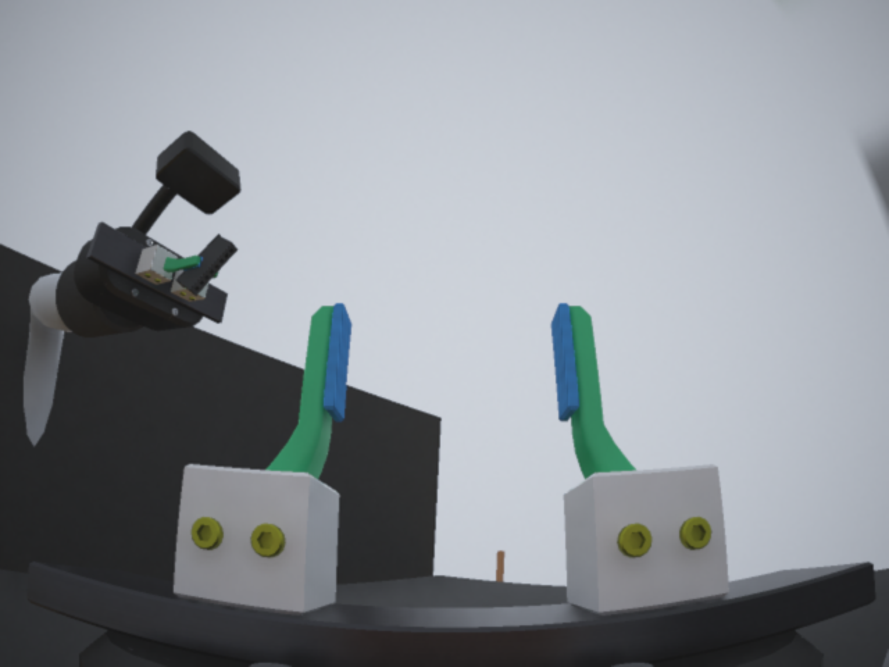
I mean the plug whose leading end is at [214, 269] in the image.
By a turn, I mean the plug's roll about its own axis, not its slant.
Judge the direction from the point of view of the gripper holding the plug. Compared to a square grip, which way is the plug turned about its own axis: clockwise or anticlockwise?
anticlockwise
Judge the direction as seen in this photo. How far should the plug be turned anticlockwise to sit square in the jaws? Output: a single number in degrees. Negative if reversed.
15
